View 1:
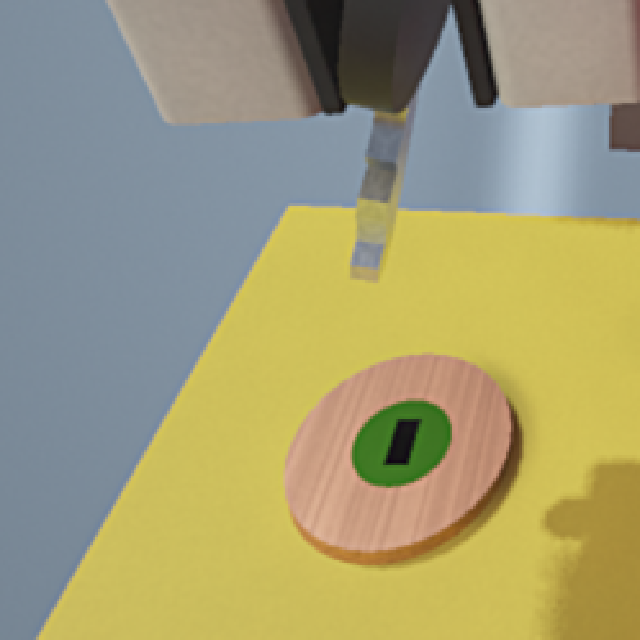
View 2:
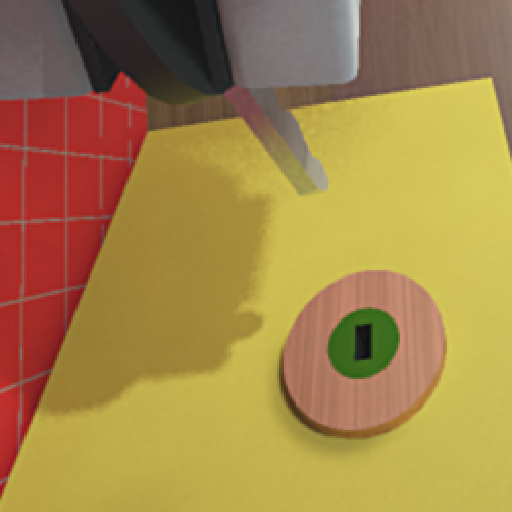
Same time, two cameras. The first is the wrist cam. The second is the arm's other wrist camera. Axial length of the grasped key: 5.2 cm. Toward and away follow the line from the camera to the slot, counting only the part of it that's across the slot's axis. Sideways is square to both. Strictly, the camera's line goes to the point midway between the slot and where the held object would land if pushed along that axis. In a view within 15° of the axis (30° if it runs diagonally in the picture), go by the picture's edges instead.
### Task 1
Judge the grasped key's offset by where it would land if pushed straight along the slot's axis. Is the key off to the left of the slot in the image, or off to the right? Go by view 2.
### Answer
It's off to the right.
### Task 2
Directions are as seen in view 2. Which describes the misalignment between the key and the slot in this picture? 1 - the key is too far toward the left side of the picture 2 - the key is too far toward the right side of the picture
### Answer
2
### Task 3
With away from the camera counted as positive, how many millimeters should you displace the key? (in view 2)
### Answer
-3.1 mm
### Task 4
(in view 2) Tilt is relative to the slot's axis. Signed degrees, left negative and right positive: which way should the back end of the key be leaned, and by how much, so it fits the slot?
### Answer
+11.4°
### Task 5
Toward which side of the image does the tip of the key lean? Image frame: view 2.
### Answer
Right
